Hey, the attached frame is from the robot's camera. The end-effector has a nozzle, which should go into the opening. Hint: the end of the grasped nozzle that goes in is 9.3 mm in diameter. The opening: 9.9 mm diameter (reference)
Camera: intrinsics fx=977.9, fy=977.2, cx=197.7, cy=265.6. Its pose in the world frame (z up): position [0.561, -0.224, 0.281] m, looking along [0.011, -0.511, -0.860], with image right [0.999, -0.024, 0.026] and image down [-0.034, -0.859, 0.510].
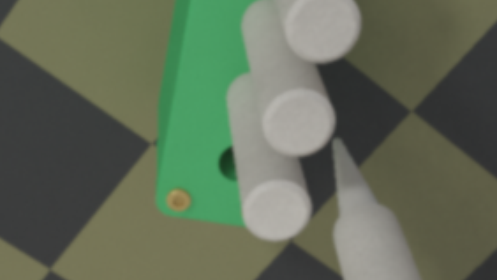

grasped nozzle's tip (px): (336,141)
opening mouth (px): (238,163)
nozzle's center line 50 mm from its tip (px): (368,240)
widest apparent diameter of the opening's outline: 41 px
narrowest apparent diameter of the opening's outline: 37 px
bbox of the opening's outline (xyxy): [218, 144, 258, 181]
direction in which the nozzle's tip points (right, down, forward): [0.01, -0.48, 0.88]
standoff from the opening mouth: 7.5 mm
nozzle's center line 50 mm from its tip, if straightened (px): (376,248)
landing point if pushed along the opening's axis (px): (332,129)
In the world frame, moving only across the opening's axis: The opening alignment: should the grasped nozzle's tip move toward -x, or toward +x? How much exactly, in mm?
-x, 22.3 mm
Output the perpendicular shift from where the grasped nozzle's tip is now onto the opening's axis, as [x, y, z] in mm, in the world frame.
[-22.3, -8.1, 0.0]
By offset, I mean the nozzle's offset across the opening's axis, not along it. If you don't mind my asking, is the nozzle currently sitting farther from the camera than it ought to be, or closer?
closer
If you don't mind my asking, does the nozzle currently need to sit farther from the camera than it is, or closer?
farther
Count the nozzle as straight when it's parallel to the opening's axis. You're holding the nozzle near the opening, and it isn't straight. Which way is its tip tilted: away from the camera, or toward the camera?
away
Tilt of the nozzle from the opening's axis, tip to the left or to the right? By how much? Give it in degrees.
right, 1°
